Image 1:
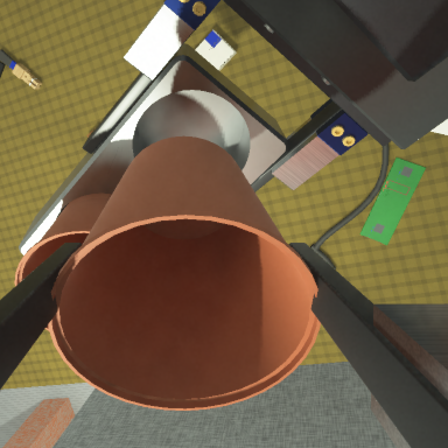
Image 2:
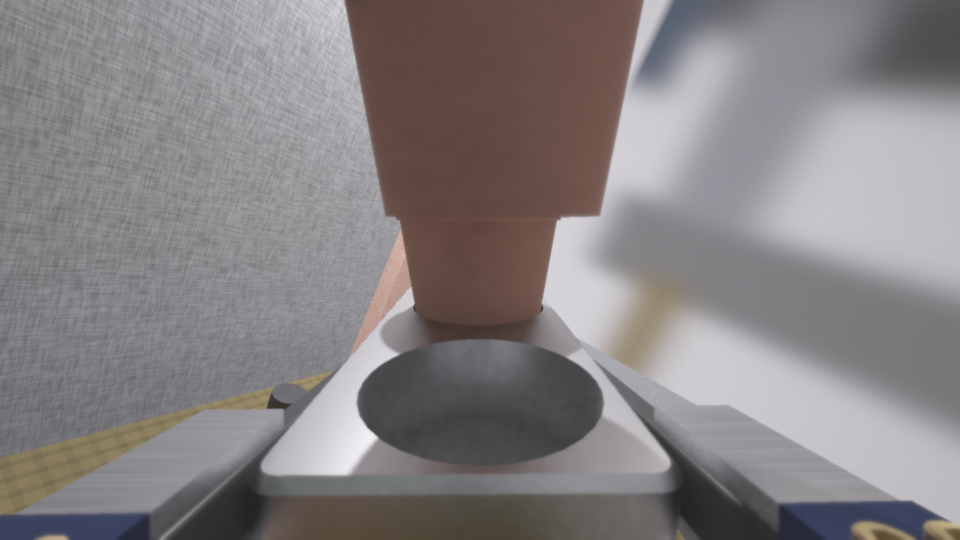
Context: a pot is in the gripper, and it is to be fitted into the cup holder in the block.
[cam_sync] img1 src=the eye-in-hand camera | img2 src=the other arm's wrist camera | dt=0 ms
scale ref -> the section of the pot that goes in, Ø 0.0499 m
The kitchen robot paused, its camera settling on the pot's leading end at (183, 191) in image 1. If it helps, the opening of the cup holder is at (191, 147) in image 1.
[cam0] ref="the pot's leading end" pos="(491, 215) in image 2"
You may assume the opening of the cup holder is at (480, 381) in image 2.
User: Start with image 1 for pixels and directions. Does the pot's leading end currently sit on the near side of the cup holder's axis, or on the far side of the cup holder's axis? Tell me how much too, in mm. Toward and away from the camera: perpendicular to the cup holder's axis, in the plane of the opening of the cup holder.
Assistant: 0 mm
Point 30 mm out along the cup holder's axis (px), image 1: (192, 176)
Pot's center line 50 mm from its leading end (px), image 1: (184, 277)
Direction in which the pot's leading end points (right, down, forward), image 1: [-0.02, -0.45, 0.89]
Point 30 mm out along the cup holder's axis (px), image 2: (480, 265)
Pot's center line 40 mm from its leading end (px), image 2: (492, 33)
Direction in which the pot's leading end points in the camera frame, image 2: [0.00, 0.99, 0.17]
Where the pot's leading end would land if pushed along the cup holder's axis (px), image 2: (490, 376)
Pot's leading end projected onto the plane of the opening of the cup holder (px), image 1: (183, 148)
